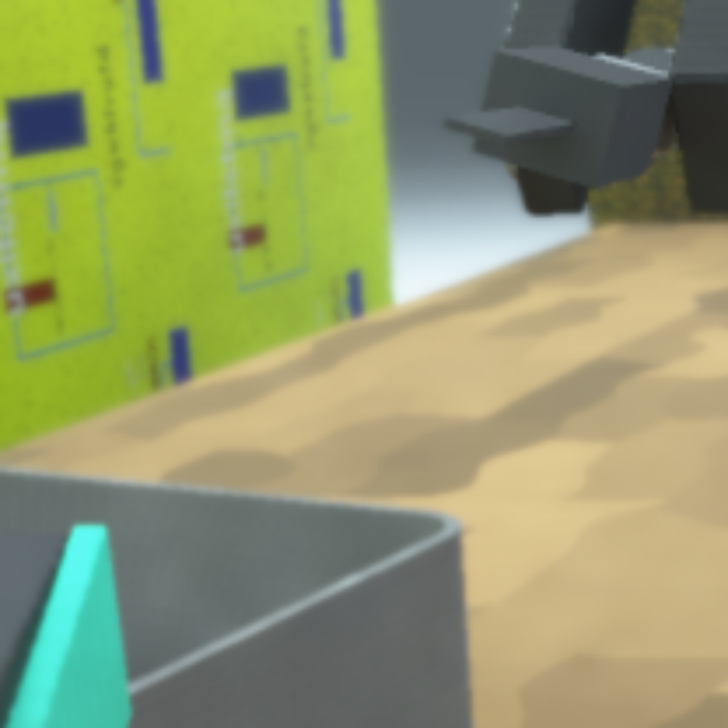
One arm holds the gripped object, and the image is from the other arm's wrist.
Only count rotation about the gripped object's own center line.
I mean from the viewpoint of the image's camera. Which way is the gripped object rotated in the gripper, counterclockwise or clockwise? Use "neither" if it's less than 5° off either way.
Clockwise
